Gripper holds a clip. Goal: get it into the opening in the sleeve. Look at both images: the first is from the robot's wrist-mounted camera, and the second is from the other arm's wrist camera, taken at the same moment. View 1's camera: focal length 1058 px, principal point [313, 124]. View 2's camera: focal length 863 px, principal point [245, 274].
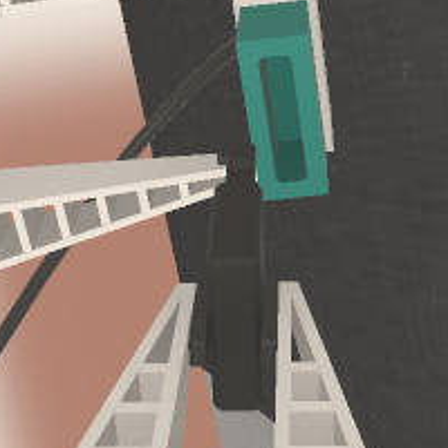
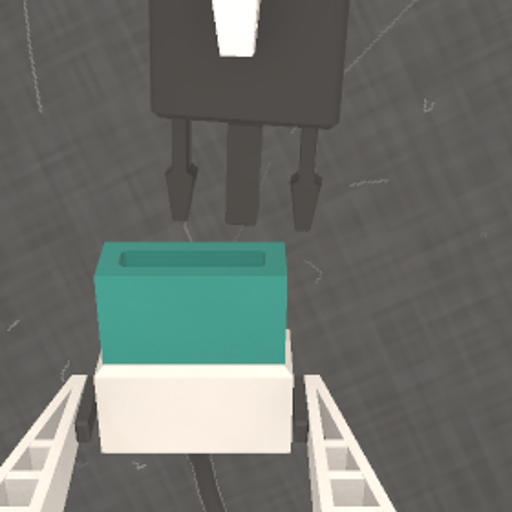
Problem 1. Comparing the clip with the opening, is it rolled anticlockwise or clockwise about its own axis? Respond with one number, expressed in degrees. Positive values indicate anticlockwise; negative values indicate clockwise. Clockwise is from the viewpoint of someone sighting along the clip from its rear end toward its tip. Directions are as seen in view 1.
-6.8

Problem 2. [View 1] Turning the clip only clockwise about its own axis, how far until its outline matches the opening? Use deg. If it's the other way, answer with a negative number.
-6.8

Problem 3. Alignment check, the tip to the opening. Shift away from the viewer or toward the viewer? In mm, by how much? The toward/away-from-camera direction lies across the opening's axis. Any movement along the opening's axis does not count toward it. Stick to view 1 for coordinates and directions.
toward, 10 mm

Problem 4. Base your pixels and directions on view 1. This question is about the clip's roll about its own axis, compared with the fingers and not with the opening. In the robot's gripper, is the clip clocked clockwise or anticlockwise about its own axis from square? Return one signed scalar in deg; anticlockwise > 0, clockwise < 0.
0.0

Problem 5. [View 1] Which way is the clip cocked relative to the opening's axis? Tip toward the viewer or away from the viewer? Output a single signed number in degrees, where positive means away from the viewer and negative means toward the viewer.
-1.7

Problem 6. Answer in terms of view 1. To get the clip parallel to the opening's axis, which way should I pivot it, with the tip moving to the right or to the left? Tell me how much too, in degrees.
right, 0.9 degrees

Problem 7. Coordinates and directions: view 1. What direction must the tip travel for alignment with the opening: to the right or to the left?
right

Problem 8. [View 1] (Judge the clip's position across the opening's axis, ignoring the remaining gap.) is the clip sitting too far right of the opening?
no
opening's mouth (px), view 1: [283, 120]
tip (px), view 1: [243, 197]
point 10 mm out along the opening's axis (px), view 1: [282, 145]
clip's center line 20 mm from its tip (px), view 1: [240, 262]
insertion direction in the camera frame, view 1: [-0.01, -0.44, 0.90]
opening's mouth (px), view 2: [192, 258]
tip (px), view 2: [242, 220]
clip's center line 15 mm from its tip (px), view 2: [245, 133]
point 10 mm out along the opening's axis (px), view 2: [191, 208]
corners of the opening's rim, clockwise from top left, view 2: [121, 250], [265, 250], [266, 266], [117, 266]
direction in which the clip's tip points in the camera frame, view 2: [-0.03, 0.88, 0.48]
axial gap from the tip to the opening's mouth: 12 mm
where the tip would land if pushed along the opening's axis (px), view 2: [242, 281]
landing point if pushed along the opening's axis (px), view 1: [246, 167]
